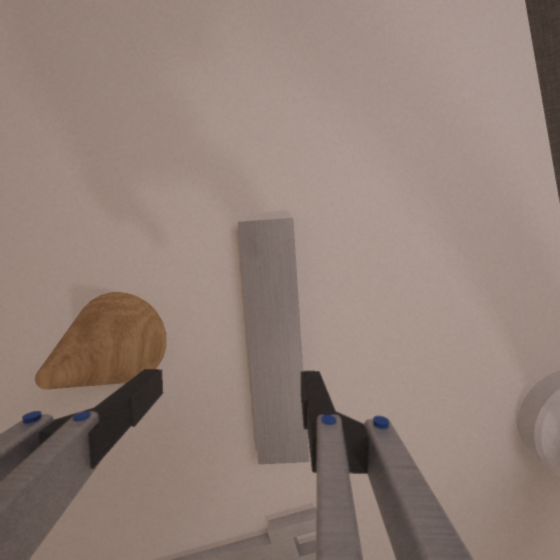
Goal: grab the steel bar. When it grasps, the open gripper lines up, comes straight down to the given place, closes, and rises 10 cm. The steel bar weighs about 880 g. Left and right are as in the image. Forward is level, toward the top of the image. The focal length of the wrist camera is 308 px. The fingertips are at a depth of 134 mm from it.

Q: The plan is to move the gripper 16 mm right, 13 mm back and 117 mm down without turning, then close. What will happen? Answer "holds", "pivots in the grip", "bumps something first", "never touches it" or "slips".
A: holds
